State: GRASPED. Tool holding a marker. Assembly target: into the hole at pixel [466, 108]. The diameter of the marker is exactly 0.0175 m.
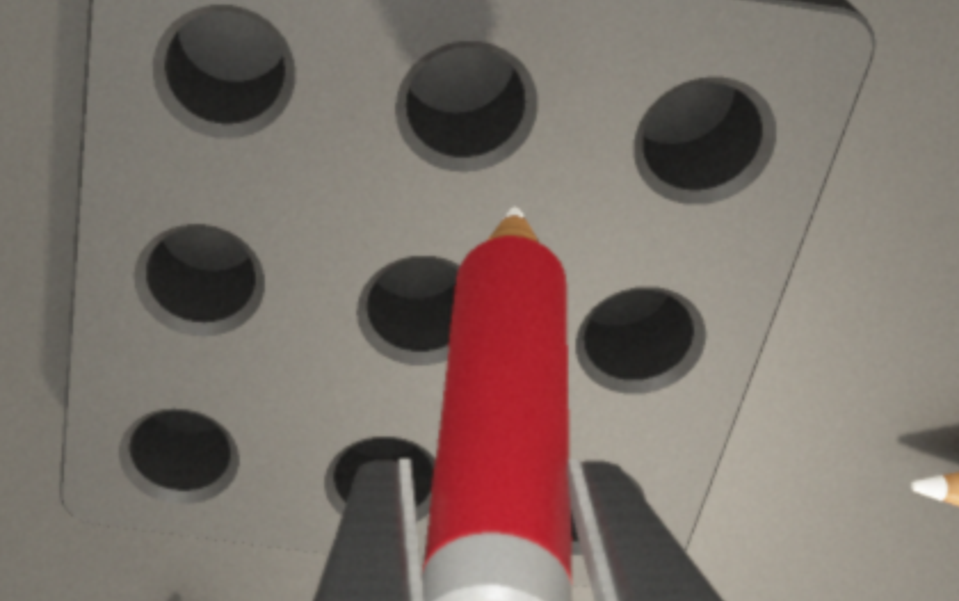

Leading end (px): (515,211)
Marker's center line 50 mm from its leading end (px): (506,375)
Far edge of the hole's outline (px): (477,161)
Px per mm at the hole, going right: 5.6
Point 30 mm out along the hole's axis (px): (479,183)
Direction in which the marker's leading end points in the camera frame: [0.15, -0.50, 0.85]
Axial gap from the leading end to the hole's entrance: 13.7 mm
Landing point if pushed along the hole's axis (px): (507,176)
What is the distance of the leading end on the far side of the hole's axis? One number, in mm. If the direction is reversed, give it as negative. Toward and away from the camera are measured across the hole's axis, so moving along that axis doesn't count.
15.3
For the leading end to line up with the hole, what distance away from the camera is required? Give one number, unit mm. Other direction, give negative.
-15.3
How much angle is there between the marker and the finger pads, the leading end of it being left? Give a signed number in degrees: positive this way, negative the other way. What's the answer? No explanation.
-8.8
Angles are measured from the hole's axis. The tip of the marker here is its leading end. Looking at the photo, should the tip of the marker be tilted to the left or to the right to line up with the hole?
To the left.
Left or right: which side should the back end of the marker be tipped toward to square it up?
Right
